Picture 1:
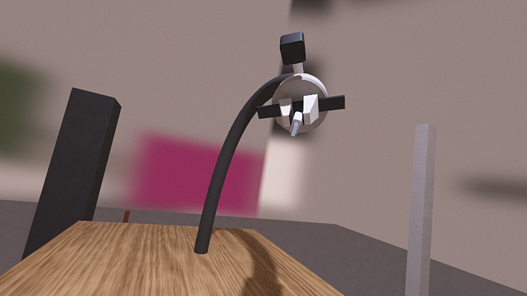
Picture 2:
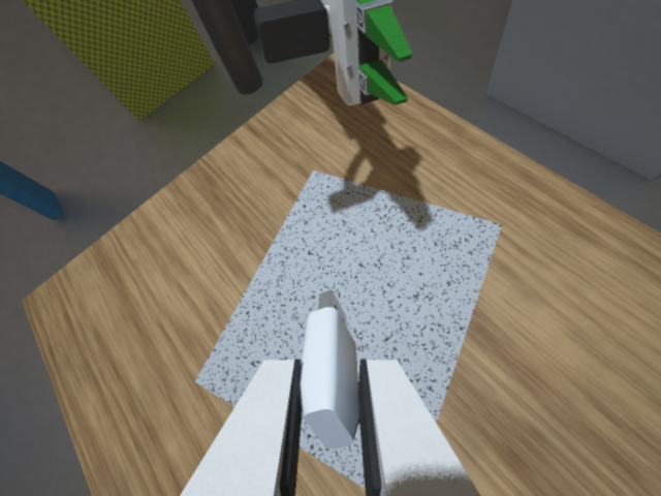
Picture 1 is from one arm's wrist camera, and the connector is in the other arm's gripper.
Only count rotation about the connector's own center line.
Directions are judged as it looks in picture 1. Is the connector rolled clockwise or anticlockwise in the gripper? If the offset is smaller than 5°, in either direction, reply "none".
clockwise
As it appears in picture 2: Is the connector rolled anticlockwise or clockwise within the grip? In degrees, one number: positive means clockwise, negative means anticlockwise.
-24
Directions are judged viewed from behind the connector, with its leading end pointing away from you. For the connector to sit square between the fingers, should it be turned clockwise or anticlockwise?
clockwise
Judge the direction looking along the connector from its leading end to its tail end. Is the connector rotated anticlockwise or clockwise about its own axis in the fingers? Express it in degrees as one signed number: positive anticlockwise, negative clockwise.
-24
